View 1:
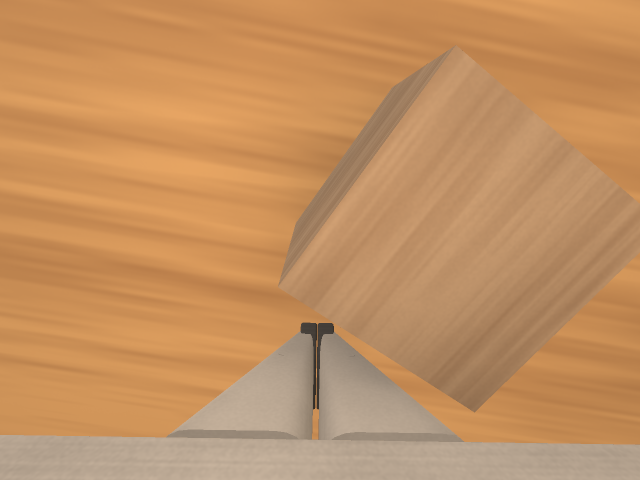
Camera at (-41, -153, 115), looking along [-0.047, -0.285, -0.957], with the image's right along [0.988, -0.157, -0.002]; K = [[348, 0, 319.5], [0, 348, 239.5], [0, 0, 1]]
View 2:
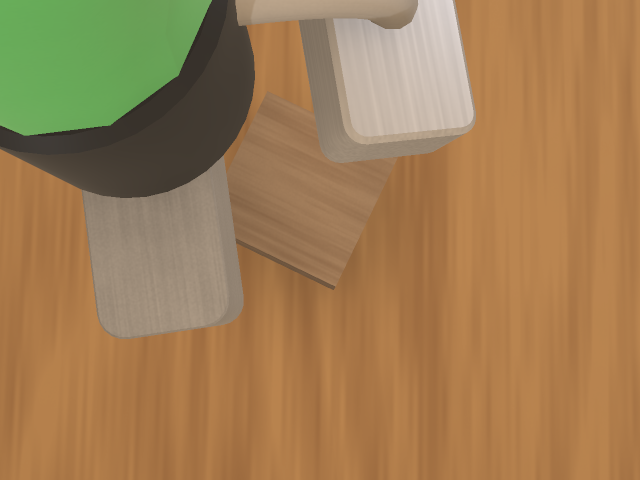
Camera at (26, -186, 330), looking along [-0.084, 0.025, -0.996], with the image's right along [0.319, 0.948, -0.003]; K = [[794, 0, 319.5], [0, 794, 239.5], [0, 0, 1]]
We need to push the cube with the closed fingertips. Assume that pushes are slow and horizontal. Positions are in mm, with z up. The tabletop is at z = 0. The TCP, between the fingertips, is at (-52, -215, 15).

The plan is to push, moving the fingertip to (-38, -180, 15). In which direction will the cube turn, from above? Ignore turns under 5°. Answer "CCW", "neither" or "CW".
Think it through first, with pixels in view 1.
The push goes from (317, 337) to (345, 227).
In view 1, it goes mostly up.
The center of mass is at (426, 224). Projected to the push's height, it's at (415, 214).
The push's line passes left of the center of mass.
Pushing up, left of the center of mass, turns it clockwise.
Answer: CW

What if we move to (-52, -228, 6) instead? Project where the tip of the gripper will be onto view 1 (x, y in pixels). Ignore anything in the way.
(322, 352)
